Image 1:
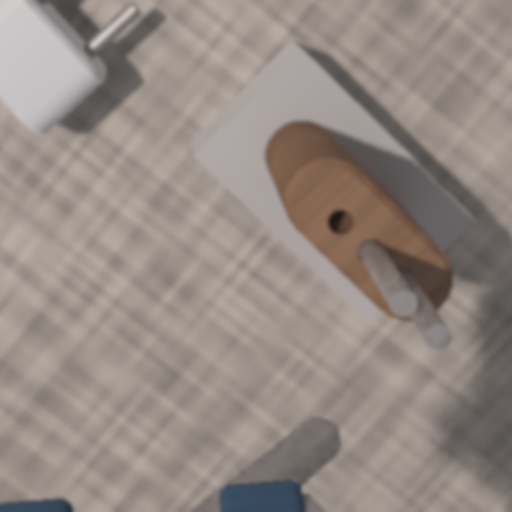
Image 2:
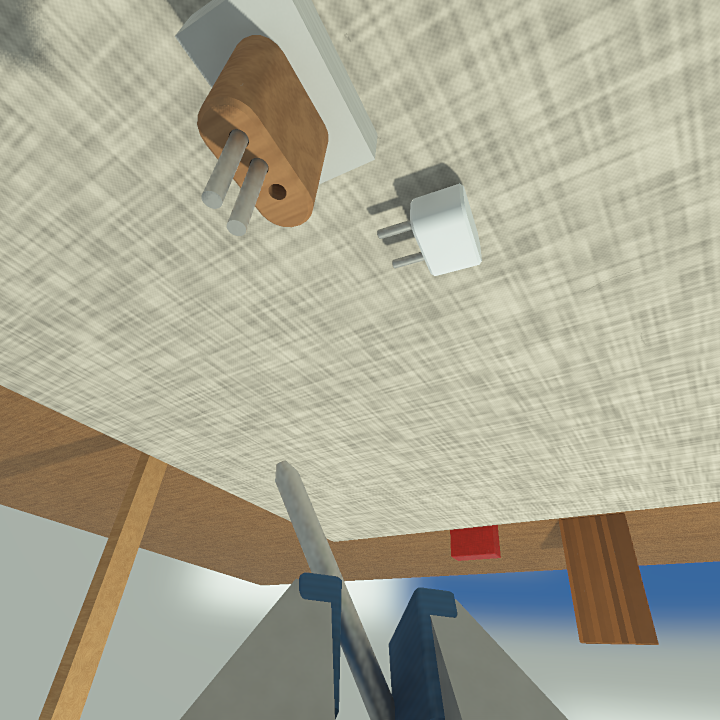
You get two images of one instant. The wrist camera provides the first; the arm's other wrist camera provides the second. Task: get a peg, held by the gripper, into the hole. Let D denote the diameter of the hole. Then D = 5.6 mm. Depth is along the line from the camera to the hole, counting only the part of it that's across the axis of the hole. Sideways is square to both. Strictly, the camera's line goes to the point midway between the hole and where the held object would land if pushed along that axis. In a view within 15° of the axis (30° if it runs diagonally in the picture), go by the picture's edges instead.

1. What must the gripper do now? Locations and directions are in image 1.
Swing the peg's back end 27.2 degrees right and 21.5 degrees away from the camera, pivoting on its tip. Move the peg 14.6 mm right and 7.8 mm away from the camera. Then slide it straight in.
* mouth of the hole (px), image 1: [340, 222]
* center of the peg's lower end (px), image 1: [331, 429]
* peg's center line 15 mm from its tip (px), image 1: [274, 476]
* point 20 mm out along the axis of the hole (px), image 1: [359, 254]
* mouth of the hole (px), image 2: [277, 191]
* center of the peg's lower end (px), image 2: [281, 462]
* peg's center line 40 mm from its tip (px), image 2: [364, 666]
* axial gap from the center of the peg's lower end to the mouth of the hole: 84.3 mm
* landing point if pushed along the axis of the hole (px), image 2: [329, 211]
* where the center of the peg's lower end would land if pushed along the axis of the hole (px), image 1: [262, 217]
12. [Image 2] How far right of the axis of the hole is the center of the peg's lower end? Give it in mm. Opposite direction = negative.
16.6
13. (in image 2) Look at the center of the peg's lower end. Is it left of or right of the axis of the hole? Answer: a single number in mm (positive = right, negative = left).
16.6
